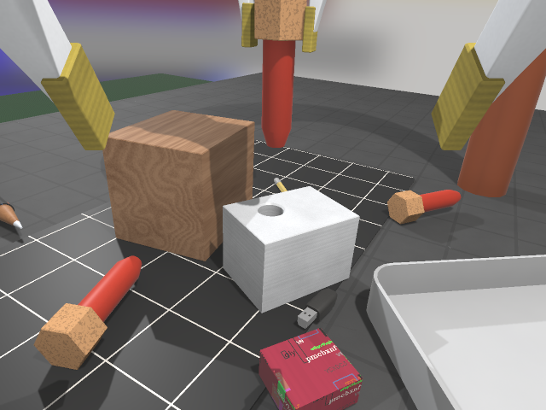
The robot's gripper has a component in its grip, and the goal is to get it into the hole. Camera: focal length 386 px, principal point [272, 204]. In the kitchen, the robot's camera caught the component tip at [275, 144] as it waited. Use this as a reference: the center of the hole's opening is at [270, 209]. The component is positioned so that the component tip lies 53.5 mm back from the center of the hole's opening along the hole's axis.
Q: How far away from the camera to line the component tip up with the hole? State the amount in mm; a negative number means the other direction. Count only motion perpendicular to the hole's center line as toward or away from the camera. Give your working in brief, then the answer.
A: Tip at [275, 144], hole at [270, 209]
Gap along the axis ≈ 53.5 mm
Pushed straight in, it lands at [271, 215]
Its miss has a component of 6.4 px towards the camera
Scale that way ≈ 0.63 px/mm
Offset = 6.4 / 0.63 = 10.2 mm
Final answer: 10.2
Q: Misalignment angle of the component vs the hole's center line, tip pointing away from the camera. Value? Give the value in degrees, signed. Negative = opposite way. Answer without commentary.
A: 1
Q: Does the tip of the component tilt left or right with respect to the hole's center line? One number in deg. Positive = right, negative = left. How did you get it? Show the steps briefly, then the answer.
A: Tip at [275, 144]
50 mm back along its center line: [278, 65]
If it were straight, that would be at [280, 65]
The difference has a component of 1.9 px left
At about 1.65 px/mm, that's 1.9 / 1.65 = 1.2 mm
Its back end leans asin(1.2 / 50) = 1° that way, so its tip points right
Final answer: 1
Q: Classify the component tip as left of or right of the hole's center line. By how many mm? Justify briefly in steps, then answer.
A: Tip at [275, 144], hole at [270, 209]
Gap along the axis ≈ 53.5 mm
Pushed straight in, it lands at [271, 215]
Its miss has a component of 1.2 px right
Scale that way ≈ 1.35 px/mm
Offset = 1.2 / 1.35 = 0.9 mm
Final answer: Right, 0.9 mm
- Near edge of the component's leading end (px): [275, 147]
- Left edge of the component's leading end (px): [266, 144]
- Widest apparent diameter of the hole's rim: 26 px
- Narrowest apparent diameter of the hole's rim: 12 px
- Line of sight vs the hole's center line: 63°
